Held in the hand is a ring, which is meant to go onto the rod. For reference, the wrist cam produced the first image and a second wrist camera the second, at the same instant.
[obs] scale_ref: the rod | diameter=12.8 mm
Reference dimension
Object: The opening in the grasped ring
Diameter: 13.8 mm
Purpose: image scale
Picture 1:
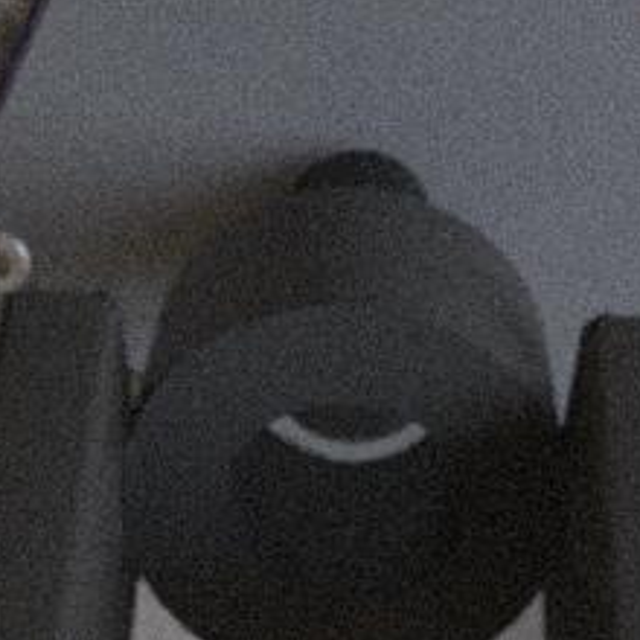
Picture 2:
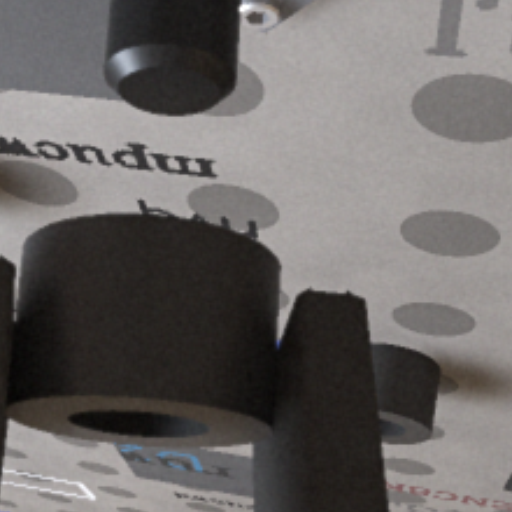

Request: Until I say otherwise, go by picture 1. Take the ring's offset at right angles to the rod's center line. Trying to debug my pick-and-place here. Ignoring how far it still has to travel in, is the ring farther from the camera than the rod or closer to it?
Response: Closer
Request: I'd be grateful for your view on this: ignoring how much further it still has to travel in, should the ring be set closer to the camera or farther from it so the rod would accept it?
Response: farther
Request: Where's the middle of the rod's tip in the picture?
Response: (353, 379)
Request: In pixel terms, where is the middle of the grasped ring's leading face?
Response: (350, 369)
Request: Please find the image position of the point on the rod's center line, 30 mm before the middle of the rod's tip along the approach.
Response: (344, 619)
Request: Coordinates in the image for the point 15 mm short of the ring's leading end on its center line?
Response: (344, 492)
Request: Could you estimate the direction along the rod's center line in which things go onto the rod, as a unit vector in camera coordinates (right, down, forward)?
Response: [0.01, -0.52, 0.85]
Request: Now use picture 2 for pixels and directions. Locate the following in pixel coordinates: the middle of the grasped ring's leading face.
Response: (151, 259)
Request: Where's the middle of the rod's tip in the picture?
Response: (168, 92)
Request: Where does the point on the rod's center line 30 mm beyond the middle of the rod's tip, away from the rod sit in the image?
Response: (144, 400)
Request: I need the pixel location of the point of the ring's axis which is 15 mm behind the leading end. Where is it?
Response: (140, 407)
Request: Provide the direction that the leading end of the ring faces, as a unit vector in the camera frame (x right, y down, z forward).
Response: [0.07, -0.97, 0.22]
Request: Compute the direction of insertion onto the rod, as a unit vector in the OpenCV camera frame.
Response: [0.07, -0.97, 0.22]
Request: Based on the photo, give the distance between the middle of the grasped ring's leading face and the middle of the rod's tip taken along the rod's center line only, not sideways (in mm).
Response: 14.0 mm
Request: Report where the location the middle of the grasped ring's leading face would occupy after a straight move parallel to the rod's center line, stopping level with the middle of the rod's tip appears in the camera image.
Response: (162, 130)
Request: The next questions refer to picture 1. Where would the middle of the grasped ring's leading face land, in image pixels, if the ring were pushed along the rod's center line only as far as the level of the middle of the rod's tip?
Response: (353, 277)
